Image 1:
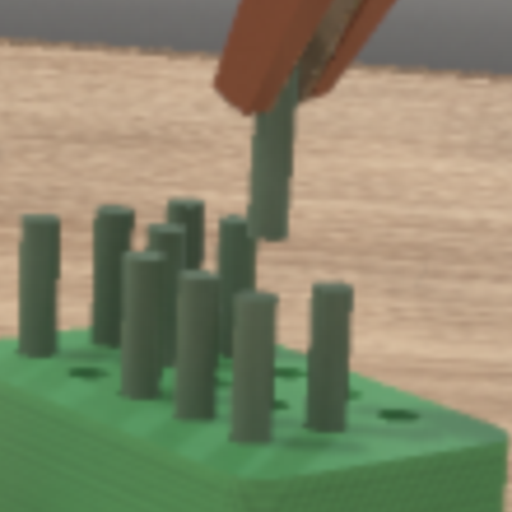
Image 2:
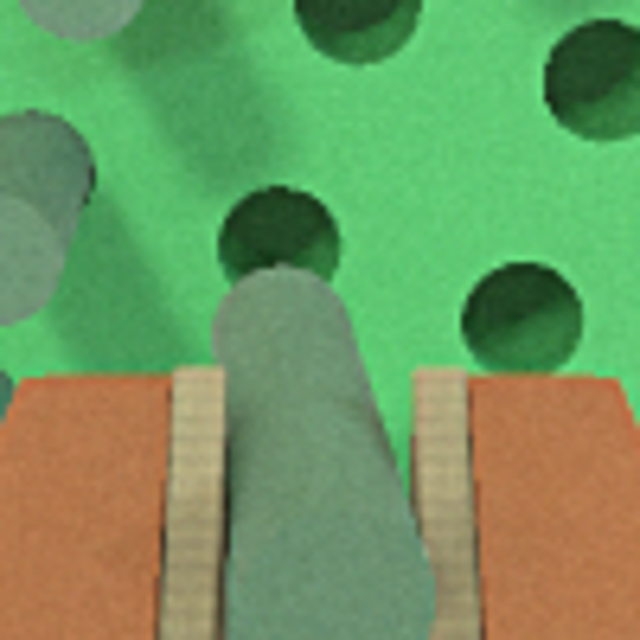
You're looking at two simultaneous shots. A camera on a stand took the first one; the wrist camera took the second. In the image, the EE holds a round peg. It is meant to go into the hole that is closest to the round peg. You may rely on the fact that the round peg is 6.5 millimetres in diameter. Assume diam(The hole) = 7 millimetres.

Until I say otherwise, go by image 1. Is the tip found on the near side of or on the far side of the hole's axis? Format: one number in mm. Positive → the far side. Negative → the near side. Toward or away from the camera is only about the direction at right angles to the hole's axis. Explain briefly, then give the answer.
Image 1: tip at (266,237), hole at (269,404)
Image 2: tip at (281,335), hole at (279,247)
Let g be the gap along the axis, d the offset away from image 1's camera, and s the offset to the right in image 1
s ≈ -1.5 mm
In image 1 it looks 26.0 mm out along the axis: 0.97 g + 0.26 d = 26.0
In image 2 it looks -0.1 mm across the axis (right is positive): 0.84 d + 0.54 s = -0.1
Solving: g = 26.6 mm, d = 0.8 mm
Answer: 0.8

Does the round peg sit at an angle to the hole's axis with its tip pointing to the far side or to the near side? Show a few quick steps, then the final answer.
If it were straight, the round peg would be seen about 77° from end-on
It's seen about 80° from end-on
Its tail end leans 80 - 77 = 3° to the far side, so its tip points to the near side
Answer: near side
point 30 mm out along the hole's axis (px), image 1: (277,217)
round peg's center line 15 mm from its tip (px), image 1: (273,141)
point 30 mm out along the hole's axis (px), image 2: (284,391)
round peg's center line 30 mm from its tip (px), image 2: (326,545)
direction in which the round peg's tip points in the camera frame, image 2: [-0.07, -0.20, 0.98]
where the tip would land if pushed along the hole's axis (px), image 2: (277,216)
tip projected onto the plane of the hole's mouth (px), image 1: (259,402)

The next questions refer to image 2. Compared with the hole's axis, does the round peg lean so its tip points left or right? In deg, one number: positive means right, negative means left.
-3

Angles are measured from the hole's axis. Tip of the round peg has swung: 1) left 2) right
1
